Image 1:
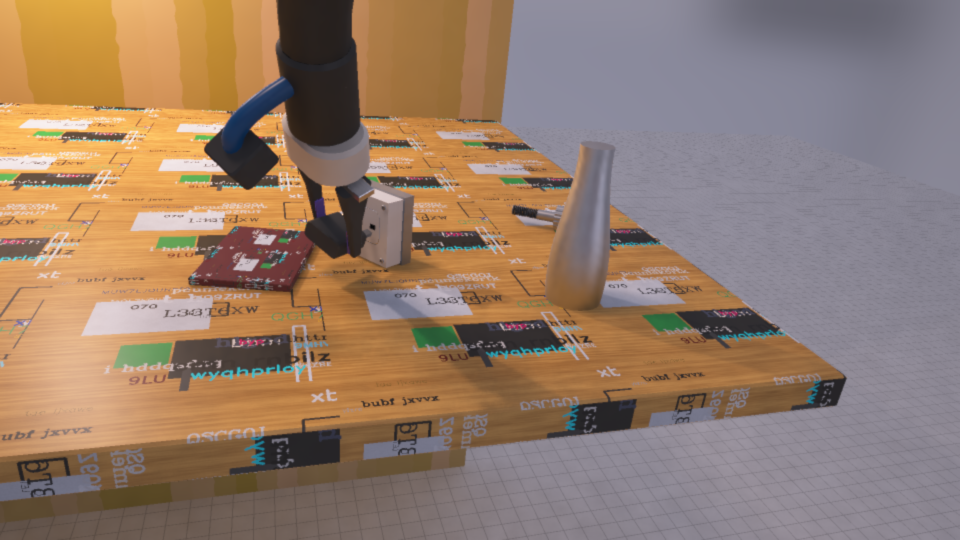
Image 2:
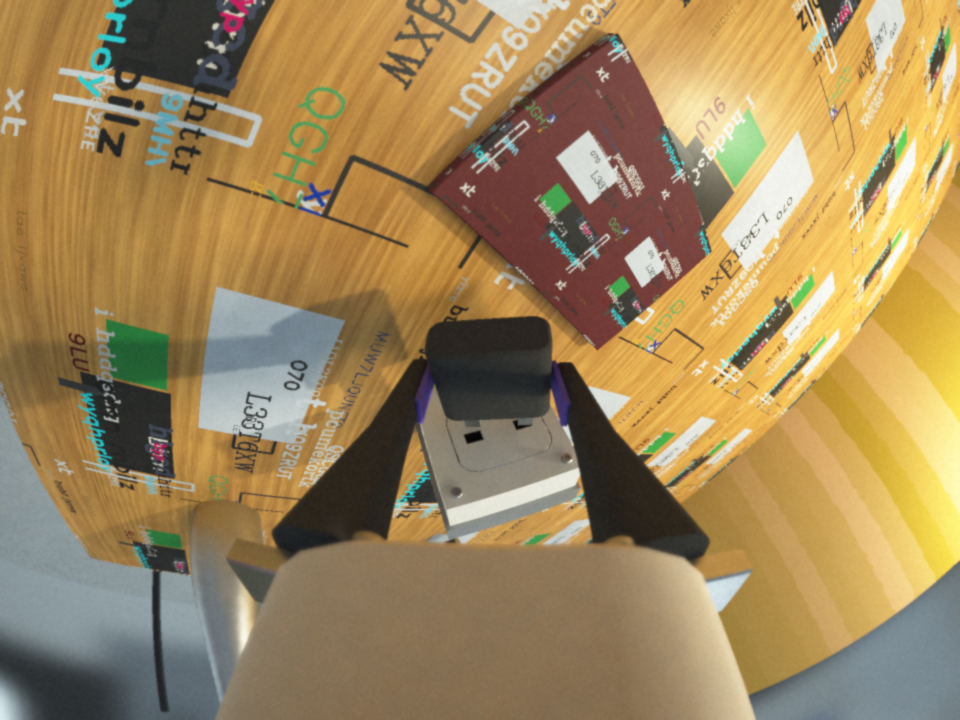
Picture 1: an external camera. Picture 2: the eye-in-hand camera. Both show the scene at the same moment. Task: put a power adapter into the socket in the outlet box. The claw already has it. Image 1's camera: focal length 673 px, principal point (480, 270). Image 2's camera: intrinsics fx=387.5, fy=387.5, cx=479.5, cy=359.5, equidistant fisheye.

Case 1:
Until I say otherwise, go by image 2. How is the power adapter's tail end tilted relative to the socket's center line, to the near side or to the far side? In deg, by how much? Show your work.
Tip at (499, 422)
50 mm back along its center line: (488, 338)
If it were straight, that would be at (504, 334)
The difference has a component of 4.7 px to the near side
At about 2.07 px/mm, that's 4.7 / 2.07 = 2.3 mm
Its tail end leans asin(2.3 / 50) = 3° that way, so its tip points to the far side
So: 3° to the near side
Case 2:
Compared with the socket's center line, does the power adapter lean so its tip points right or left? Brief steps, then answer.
Tip at (499, 422)
50 mm back along its center line: (488, 338)
If it were straight, that would be at (504, 334)
The difference has a component of 16.2 px left
At about 3.08 px/mm, that's 16.2 / 3.08 = 5.3 mm
Its tail end leans asin(5.3 / 50) = 6° that way, so its tip points right
So: right
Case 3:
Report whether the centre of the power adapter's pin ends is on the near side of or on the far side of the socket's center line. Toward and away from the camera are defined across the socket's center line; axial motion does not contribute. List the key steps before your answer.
Image 2: tip at (499, 422), socket at (498, 430)
Image 1: tip at (361, 225), socket at (364, 223)
Let g be the gap along the axis, d the offset away from image 2's camera, and s the offset to the right in image 2
s ≈ 0.3 mm
In image 2 it looks 3.2 mm out along the axis: 0.56 g + 0.83 d = 3.2
In image 1 it looks 3.3 mm out along the axis: 0.78 g + 0.48 d + 0.41 s = 3.3
Solving: g = 2.9 mm, d = 1.9 mm
So: far side
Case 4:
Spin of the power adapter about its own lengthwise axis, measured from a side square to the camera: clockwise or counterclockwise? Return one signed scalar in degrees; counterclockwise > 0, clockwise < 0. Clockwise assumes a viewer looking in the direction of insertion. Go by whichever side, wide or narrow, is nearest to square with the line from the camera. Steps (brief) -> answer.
Across its tip, its midline runs from (466, 423) to (532, 421)
Square to the camera, that would run from (466, 427) to (532, 418)
So it's rolled about 6° clockwise
So: -6
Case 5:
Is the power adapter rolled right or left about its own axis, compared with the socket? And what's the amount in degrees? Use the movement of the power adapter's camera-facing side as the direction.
20° left
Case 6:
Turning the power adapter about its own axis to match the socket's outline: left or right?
right
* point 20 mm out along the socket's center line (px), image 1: (347, 228)
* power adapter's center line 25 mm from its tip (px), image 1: (342, 232)
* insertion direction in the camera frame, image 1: [0.63, -0.26, 0.73]
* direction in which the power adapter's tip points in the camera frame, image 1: [0.54, -0.29, 0.79]
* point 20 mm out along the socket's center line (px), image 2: (500, 401)
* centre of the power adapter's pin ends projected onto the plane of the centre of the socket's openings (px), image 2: (499, 426)
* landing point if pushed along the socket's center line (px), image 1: (363, 224)
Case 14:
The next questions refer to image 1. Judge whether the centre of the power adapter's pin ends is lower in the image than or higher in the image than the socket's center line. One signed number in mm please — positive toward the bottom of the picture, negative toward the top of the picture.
1.0
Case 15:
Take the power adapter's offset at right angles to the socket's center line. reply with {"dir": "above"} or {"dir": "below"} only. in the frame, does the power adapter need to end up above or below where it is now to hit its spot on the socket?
{"dir": "above"}
